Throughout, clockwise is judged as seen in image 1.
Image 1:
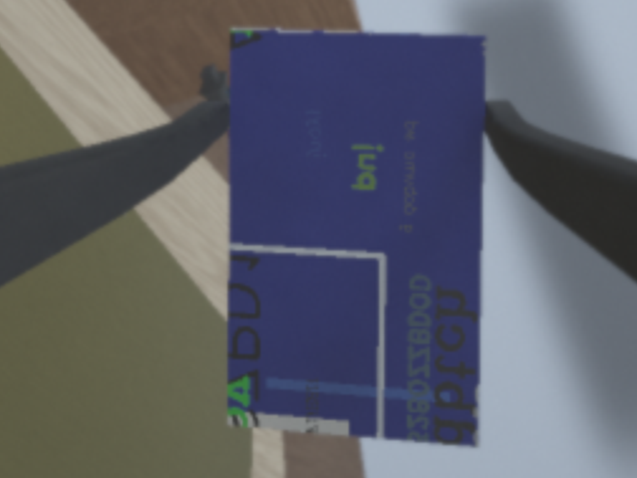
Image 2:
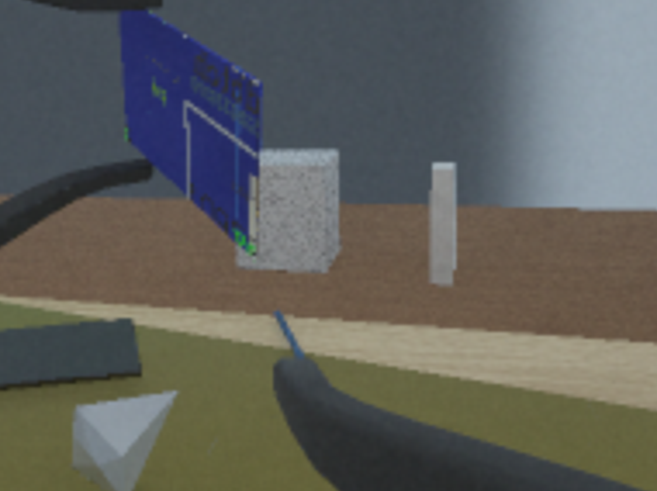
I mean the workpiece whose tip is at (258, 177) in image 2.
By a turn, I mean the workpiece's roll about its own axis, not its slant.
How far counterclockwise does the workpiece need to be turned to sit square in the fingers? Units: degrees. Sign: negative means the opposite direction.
+6
